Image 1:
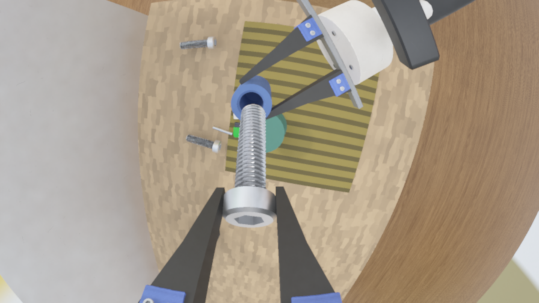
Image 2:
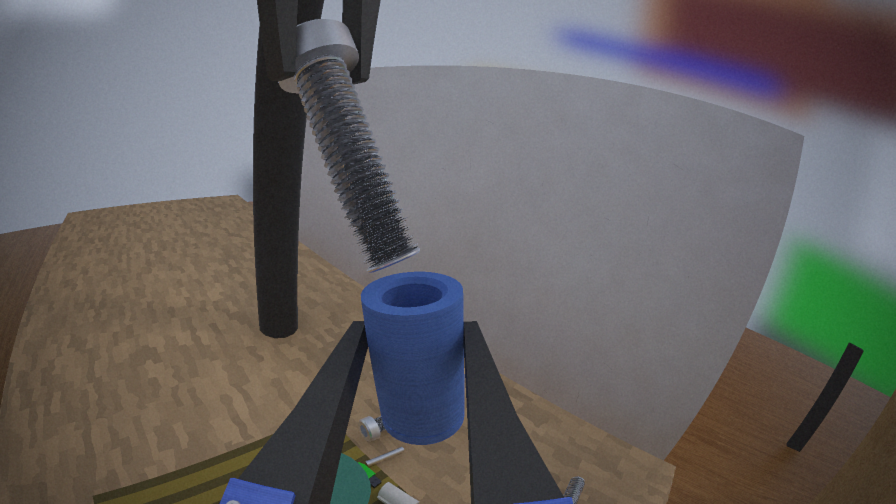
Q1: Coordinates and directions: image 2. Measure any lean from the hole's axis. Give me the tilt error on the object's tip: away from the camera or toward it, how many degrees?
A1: Toward the camera, 16°
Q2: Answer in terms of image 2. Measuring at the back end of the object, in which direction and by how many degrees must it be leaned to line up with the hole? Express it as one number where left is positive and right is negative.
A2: -19°
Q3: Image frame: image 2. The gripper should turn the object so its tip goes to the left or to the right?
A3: So the tip goes to the left.
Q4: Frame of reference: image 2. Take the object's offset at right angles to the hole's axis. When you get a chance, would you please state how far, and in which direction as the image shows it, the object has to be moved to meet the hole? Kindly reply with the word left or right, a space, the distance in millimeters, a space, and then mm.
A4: right 5.0 mm
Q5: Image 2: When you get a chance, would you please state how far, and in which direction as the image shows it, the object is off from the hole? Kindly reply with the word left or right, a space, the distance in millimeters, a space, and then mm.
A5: left 5.0 mm
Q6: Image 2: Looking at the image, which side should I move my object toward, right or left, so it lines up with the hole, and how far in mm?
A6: Right, 5.0 mm
